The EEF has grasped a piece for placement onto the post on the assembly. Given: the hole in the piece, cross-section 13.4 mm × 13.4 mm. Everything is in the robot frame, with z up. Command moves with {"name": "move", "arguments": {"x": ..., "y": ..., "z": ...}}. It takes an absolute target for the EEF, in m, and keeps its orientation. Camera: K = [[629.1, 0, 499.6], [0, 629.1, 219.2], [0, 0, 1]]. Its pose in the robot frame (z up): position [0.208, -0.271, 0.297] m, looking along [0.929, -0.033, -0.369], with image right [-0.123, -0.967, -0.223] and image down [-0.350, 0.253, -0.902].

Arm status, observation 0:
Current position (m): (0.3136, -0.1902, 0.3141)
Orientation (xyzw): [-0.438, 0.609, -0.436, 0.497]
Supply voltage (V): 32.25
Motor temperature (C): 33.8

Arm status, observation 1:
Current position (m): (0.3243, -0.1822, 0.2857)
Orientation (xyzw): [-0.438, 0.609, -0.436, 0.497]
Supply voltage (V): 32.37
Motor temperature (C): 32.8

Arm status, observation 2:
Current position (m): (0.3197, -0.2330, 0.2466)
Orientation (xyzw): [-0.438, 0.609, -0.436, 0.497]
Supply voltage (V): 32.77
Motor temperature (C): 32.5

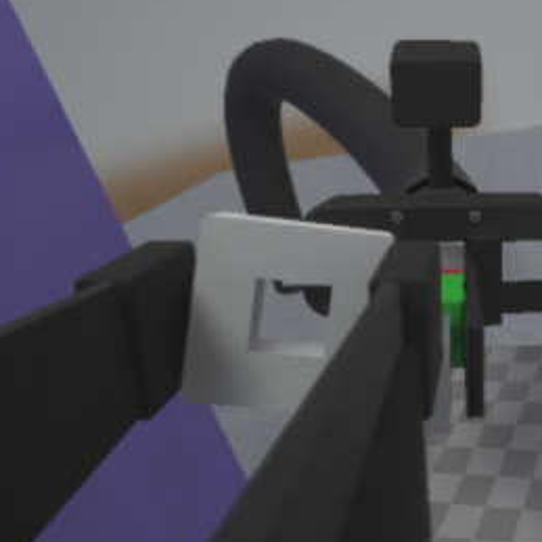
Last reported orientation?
[-0.438, 0.609, -0.436, 0.497]
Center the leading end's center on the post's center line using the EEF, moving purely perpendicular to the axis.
{"name": "move", "arguments": {"x": 0.3138, "y": -0.2499, "z": 0.2193}}
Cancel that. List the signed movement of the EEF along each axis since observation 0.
(0.0061, -0.0428, -0.0675)
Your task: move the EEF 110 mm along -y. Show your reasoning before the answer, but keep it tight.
Now at (0.3197, -0.2330, 0.2466)
Move by (0.0000, -0.1100, 0.0000)
x: 0.3197 + 0.0000 = 0.3197
y: -0.2330 - 0.1100 = -0.3430
z: 0.2466 + 0.0000 = 0.2466
Answer: {"name": "move", "arguments": {"x": 0.3197, "y": -0.3430, "z": 0.2466}}
